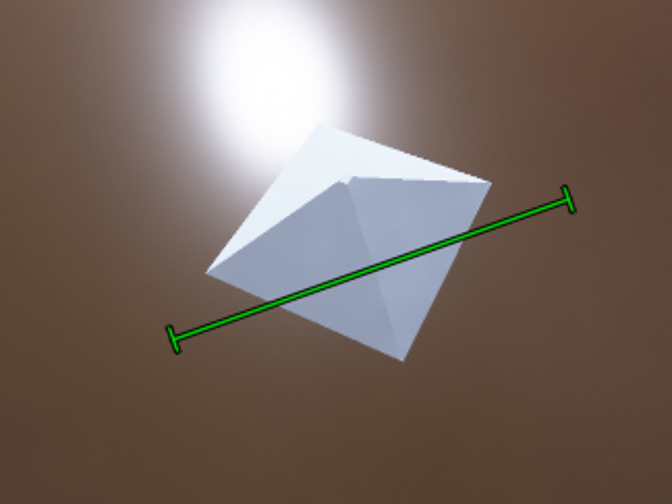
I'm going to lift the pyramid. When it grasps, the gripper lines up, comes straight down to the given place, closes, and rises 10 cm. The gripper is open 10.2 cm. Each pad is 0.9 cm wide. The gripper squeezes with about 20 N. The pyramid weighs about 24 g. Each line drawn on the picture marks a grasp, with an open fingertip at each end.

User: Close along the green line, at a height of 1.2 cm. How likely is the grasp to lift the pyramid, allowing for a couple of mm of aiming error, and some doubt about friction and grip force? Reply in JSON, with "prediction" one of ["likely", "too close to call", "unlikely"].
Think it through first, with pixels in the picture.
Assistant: Open fingertips: [173, 339] and [568, 199]
Way in: clear.
The fingers overlap it by 0.1 cm from their tips.
They meet a corner or a slope.
That's too steep for friction to hold.
Answer: {"prediction": "unlikely"}
